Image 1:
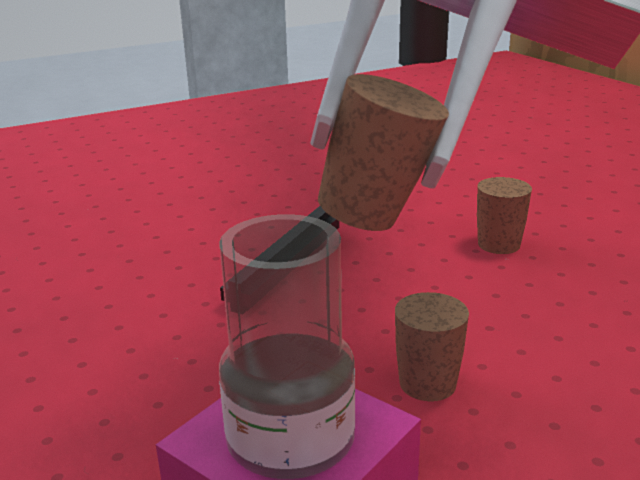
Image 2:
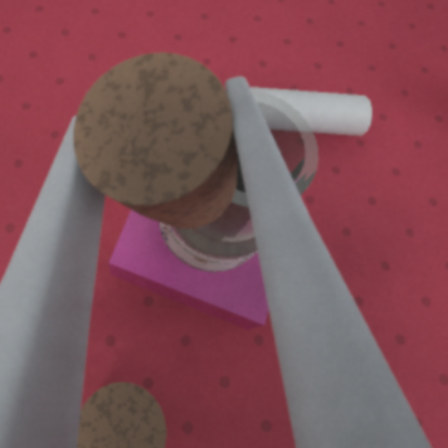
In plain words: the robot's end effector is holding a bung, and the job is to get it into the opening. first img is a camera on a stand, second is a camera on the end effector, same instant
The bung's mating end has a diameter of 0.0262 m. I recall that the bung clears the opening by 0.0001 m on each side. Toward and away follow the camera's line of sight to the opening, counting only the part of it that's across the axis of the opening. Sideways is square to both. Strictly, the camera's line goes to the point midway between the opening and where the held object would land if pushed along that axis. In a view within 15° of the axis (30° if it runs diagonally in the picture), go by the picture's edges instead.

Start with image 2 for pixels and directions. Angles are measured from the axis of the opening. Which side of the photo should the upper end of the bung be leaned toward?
The right.
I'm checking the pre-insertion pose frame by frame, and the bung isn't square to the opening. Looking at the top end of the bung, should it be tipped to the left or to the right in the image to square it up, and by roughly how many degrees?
To the right, about 14.4°
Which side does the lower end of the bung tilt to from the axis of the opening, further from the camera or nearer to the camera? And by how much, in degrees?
further, 11.6°
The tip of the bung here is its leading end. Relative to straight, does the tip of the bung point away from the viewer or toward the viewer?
away
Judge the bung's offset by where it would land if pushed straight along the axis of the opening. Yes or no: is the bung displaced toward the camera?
Yes
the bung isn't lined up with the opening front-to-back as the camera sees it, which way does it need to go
back, away from the camera
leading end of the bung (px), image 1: (356, 209)
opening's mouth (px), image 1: (280, 239)
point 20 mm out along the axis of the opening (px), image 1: (276, 171)
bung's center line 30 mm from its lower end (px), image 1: (392, 109)
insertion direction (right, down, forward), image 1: [0.02, 0.89, 0.45]
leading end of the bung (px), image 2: (188, 180)
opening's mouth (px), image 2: (254, 146)
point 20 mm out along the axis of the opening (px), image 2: (277, 108)
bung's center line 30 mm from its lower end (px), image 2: (155, 132)
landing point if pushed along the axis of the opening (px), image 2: (185, 188)
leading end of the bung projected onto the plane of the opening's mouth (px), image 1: (356, 228)
